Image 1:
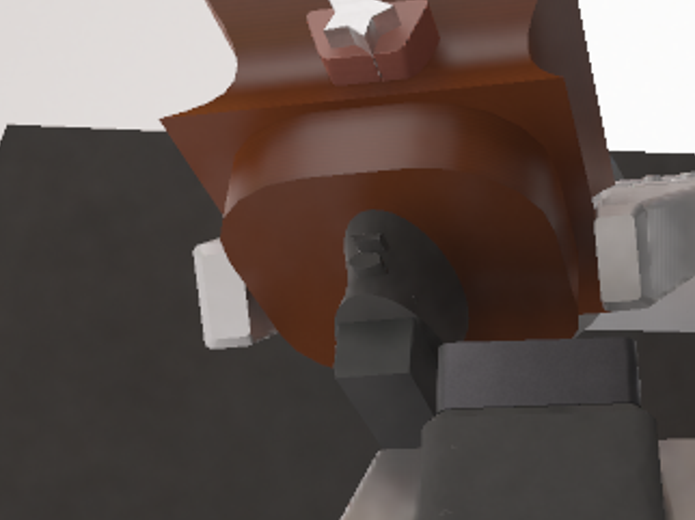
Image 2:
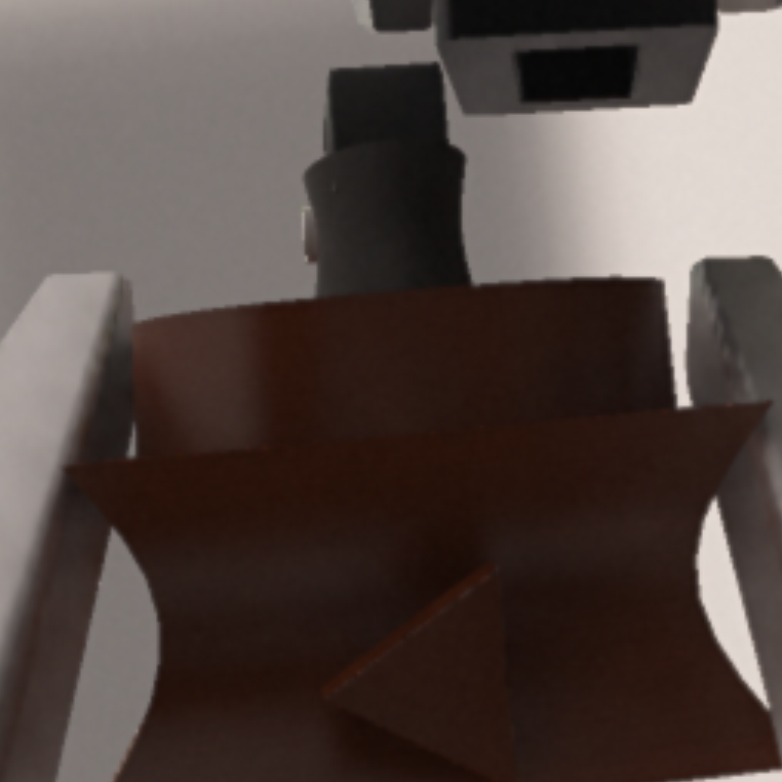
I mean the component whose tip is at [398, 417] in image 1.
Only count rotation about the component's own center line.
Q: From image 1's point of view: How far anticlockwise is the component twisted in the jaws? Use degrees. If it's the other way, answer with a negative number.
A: +3.9
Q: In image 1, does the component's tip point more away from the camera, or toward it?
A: toward
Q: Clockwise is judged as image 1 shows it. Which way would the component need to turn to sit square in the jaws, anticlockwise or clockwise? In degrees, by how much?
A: clockwise, 3.9 degrees
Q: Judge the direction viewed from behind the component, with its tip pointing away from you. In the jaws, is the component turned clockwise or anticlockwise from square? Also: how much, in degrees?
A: clockwise, 3.9 degrees
